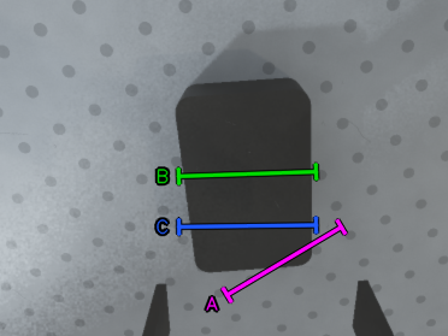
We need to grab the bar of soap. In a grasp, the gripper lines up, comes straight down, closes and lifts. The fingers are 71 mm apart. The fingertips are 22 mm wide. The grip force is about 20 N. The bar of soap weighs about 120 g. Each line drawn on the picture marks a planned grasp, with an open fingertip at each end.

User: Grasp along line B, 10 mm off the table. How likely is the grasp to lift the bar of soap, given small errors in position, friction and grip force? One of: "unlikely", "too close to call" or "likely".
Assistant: likely
